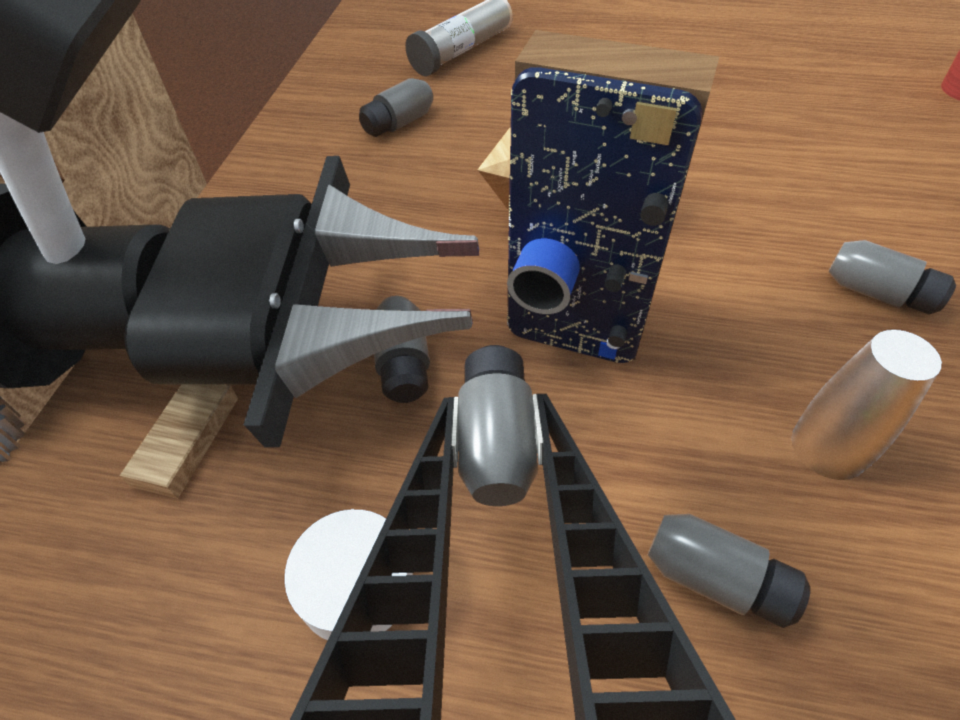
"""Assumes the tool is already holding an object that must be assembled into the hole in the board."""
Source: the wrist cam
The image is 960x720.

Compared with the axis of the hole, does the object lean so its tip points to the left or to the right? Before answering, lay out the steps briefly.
Tip at (493, 357)
30 mm back along its center line: (497, 442)
If it were straight, that would be at (458, 437)
The difference has a component of 37.6 px to the right
At about 3.57 px/mm, that's 37.6 / 3.57 = 10.5 mm
Its tail end leans asin(10.5 / 30) = 20° that way, so its tip points to the left
Answer: left
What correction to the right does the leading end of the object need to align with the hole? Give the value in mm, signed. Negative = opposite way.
4.6
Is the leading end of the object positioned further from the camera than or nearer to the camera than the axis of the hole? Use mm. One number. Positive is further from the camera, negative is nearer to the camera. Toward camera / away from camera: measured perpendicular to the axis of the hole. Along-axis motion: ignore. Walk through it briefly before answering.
Tip at (493, 357), hole at (538, 290)
Gap along the axis ≈ 39.7 mm
Pushed straight in, it lands at (531, 272)
Its miss has a component of 14.4 px nearer to the camera
Scale that way ≈ 1.99 px/mm
Offset = 14.4 / 1.99 = 7.2 mm
Answer: -7.2
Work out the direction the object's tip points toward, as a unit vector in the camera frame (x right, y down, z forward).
[-0.02, -0.79, 0.61]
